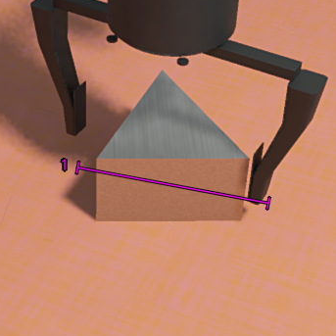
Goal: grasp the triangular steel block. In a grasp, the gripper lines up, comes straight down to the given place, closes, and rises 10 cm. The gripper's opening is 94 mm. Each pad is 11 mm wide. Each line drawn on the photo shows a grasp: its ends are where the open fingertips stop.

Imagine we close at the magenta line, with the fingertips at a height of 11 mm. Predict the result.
It's held firmly, and lifts cleanly.
